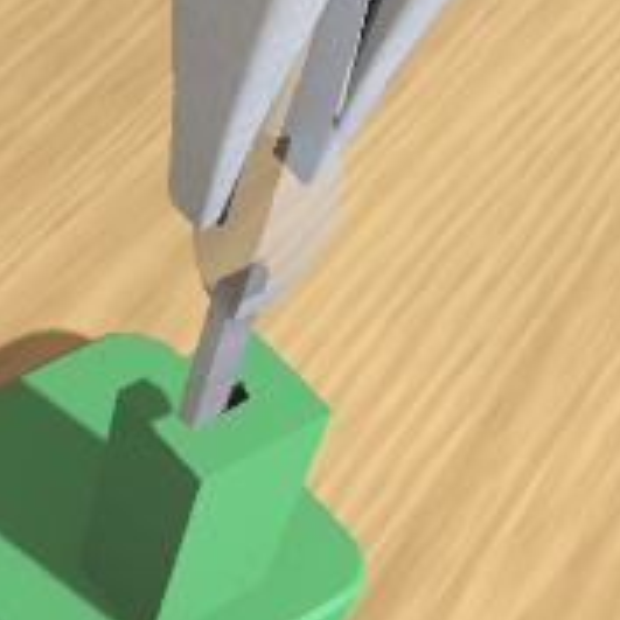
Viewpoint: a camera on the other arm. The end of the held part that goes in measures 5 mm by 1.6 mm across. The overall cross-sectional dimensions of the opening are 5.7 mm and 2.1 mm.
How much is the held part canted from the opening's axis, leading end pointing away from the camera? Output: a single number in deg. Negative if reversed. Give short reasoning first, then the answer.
If it were straight, the held part would be seen about 42° from end-on
It's seen about 41° from end-on
Its rear end leans 42 - 41 = 1° nearer to the camera, so its leading end points further from the camera
So: +1
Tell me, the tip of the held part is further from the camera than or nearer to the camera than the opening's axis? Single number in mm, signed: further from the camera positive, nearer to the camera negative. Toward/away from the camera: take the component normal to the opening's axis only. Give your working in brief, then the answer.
Leading end at [201, 416], opening at [226, 400]
Gap along the axis ≈ 3.2 mm
Pushed straight in, it lands at [194, 439]
Its miss has a component of 46.6 px nearer to the camera
Scale that way ≈ 8.16 px/mm
Offset = 46.6 / 8.16 = 5.7 mm
So: -5.7
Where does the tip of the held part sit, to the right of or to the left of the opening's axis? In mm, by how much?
1.7 mm left
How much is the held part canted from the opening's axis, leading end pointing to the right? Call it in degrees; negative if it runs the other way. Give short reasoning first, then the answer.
Leading end at [201, 416]
30 mm back along its center line: [282, 160]
If it were straight, that would be at [280, 157]
The difference has a component of 2.9 px to the right
At about 13.52 px/mm, that's 2.9 / 13.52 = 0.2 mm
Its rear end leans asin(0.2 / 30) = 0° that way
So: 0
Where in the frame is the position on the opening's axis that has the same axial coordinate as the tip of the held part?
[233, 377]
